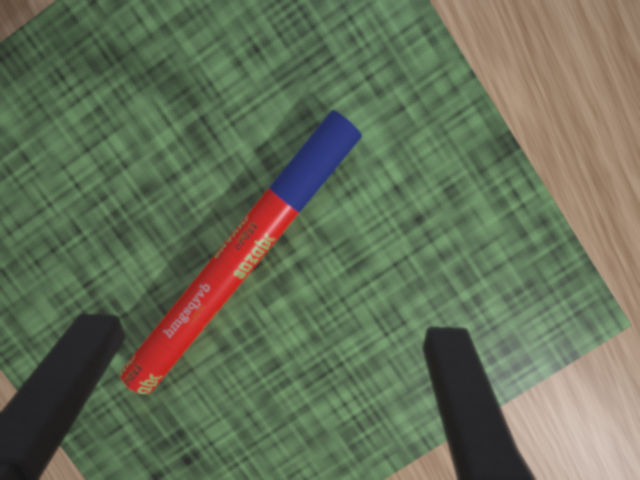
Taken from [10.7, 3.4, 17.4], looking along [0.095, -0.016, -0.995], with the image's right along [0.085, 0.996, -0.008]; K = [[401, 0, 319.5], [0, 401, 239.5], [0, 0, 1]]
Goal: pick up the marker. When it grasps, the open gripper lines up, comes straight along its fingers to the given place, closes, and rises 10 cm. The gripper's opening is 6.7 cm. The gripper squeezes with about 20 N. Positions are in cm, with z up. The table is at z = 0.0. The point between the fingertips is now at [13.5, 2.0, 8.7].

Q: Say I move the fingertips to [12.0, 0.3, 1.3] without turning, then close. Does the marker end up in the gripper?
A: No
